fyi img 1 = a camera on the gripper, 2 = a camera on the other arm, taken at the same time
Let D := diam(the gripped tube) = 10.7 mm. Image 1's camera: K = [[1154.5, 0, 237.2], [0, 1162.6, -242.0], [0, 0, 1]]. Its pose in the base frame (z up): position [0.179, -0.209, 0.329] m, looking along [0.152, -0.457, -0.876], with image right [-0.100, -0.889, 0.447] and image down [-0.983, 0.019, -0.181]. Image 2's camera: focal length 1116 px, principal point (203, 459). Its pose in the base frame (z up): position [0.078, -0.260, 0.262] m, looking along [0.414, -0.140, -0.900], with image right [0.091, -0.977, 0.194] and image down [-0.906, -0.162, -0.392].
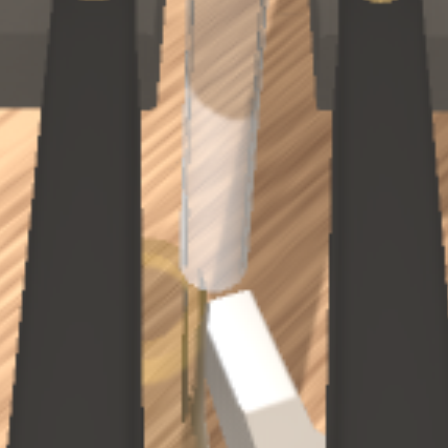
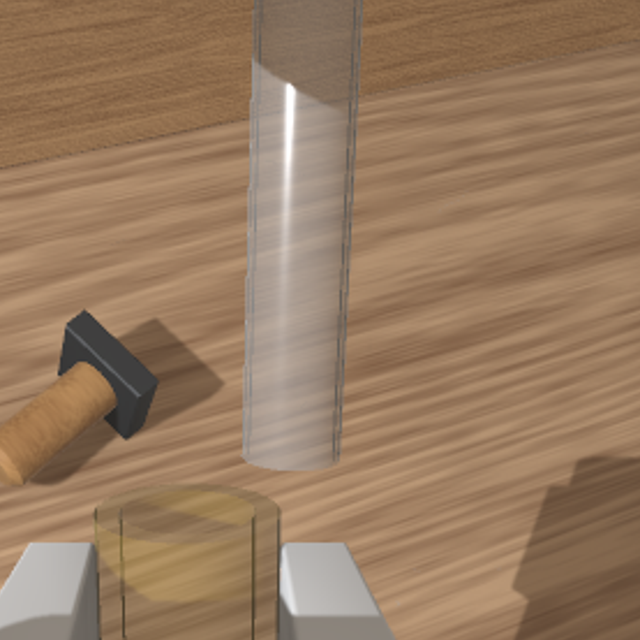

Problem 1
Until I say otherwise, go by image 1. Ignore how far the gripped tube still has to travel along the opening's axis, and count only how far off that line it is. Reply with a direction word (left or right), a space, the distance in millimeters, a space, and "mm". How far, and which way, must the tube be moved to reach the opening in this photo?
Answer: left 11.6 mm
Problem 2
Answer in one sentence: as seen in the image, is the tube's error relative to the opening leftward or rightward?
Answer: Its error is rightward.
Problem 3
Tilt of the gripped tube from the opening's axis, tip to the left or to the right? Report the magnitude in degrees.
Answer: Left, 1°
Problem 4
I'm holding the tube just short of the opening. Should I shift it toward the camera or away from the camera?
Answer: I should shift it toward the camera.
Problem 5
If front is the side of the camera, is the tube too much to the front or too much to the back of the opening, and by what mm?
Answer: Too much to the back, 1.1 mm.
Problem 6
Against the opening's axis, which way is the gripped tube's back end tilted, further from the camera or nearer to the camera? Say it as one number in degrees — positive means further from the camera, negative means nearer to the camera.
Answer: 0
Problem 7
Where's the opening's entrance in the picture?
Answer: (140, 296)
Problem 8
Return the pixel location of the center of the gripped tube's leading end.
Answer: (213, 260)
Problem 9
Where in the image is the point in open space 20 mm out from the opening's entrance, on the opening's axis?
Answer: (137, 214)
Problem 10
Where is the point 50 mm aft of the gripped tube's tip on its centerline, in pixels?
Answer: (226, 24)
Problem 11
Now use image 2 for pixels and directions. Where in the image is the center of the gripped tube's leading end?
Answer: (290, 457)
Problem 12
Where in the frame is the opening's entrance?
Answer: (187, 511)
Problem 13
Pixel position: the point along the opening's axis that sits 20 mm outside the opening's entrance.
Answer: (185, 335)
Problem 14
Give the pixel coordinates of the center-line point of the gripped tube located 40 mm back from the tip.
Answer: (305, 70)
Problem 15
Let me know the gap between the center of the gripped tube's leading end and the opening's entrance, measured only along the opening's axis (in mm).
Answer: 6.9 mm
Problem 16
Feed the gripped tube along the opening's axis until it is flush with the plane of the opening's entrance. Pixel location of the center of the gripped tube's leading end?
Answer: (289, 516)
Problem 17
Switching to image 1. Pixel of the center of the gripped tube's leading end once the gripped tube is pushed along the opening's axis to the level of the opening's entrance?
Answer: (212, 287)
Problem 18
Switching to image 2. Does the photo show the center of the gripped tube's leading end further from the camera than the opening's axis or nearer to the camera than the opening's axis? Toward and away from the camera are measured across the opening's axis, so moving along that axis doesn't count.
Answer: Nearer
